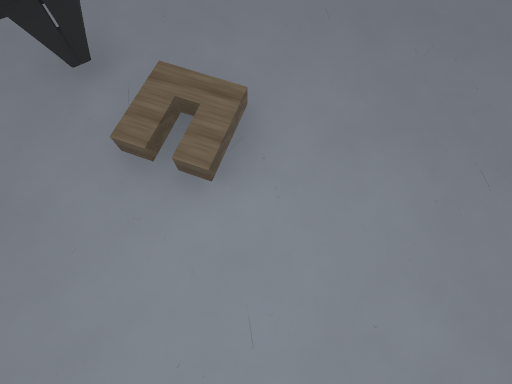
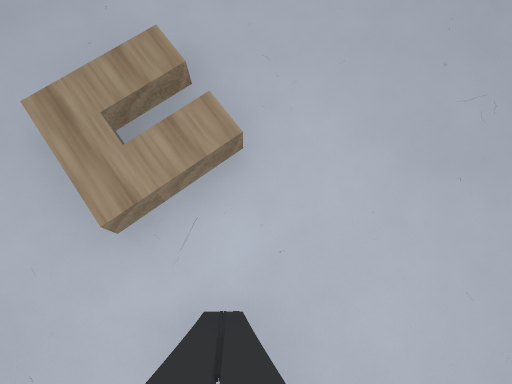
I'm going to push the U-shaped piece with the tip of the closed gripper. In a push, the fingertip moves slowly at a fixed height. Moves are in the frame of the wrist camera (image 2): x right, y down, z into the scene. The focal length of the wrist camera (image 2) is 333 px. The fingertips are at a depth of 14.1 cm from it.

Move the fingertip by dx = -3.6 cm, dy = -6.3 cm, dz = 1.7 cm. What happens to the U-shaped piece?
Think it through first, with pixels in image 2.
The push goes from [223, 314] to [150, 168].
In image 2, it goes mostly up.
The center of mass is at [132, 129]. Projected to the push's height, it's at [129, 125].
The push's line passes through the center of mass.
Pushing up, through the center of mass, slides it with almost no turn.
Answer: It slides along with almost no turn.

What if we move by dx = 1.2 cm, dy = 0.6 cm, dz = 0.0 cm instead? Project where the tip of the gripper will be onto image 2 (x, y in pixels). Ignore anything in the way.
[251, 328]
